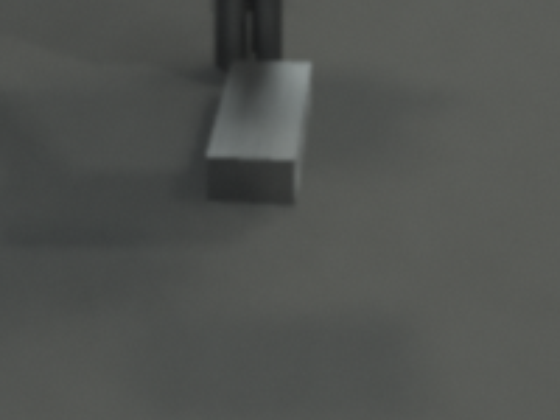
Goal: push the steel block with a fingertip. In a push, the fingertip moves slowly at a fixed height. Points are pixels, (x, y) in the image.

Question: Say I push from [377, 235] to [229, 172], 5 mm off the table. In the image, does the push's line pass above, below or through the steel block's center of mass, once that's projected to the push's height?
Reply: Below it

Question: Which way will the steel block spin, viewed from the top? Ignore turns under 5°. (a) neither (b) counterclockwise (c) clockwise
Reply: c
